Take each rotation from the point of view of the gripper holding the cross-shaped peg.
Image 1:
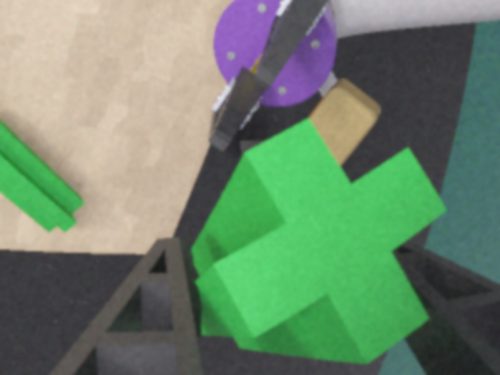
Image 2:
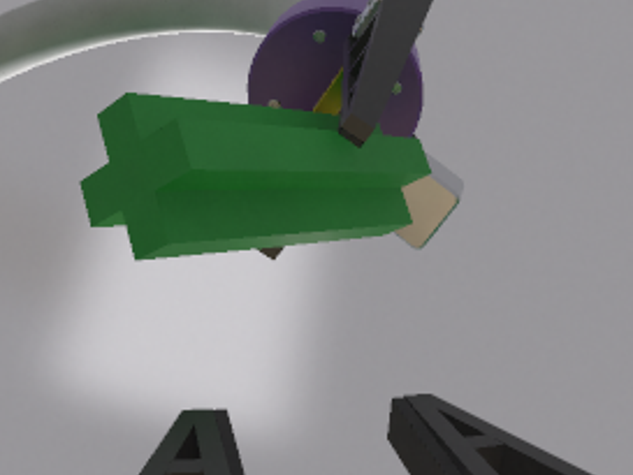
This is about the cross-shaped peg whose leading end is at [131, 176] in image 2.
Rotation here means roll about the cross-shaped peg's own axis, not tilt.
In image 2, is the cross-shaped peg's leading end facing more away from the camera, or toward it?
Toward
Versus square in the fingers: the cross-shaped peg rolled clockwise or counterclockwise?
Counterclockwise
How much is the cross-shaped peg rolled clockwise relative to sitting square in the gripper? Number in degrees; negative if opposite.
-26
